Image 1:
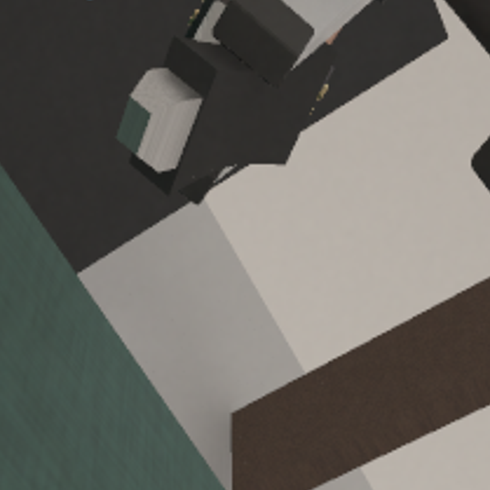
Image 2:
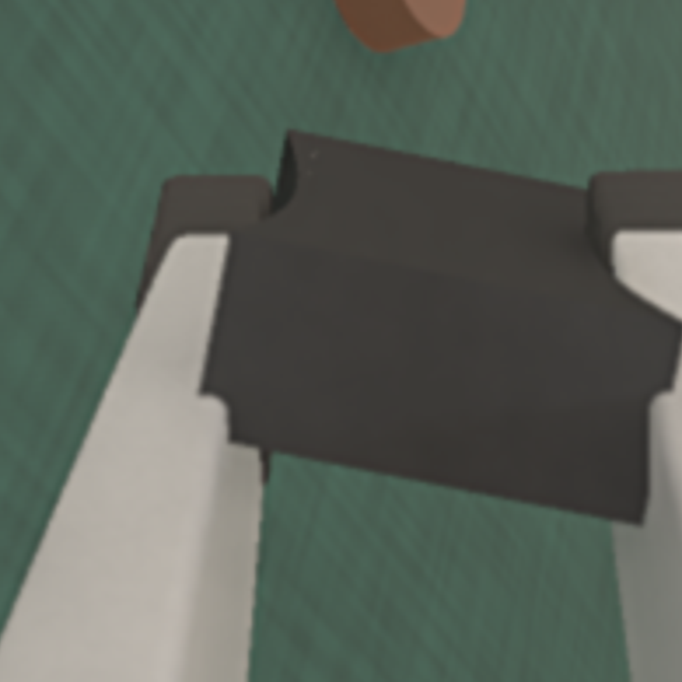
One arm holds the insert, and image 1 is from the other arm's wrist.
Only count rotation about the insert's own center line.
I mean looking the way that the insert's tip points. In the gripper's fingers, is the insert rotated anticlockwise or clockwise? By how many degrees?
clockwise, 12.2°
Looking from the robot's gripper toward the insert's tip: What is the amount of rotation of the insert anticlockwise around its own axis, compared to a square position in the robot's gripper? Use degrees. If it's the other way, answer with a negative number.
-12.2
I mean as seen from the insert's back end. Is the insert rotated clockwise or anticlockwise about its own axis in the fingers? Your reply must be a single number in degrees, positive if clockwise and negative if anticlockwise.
+12.2
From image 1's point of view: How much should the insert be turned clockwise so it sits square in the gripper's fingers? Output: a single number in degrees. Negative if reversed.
+12.2
